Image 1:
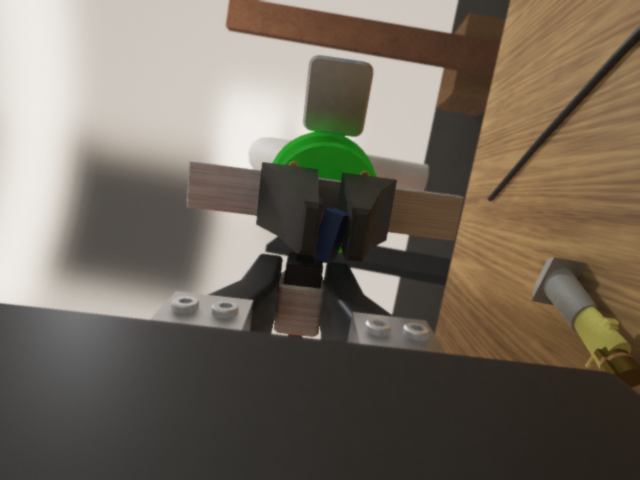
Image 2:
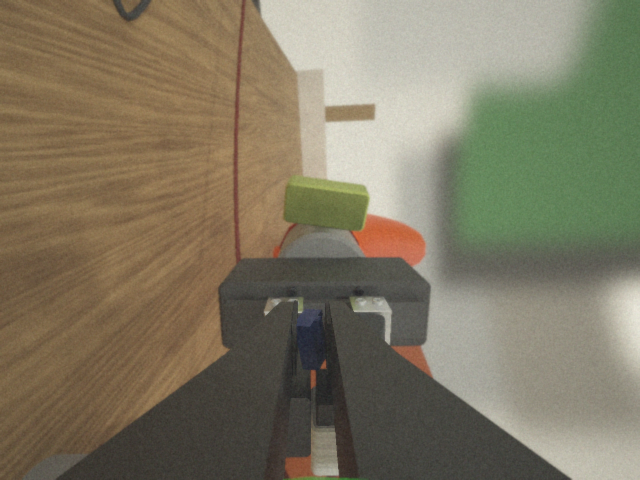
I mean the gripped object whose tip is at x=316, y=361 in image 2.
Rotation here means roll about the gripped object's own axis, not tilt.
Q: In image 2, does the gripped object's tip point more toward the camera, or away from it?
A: Away
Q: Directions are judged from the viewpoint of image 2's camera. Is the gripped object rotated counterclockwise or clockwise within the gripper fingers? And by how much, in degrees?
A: Clockwise, 22°
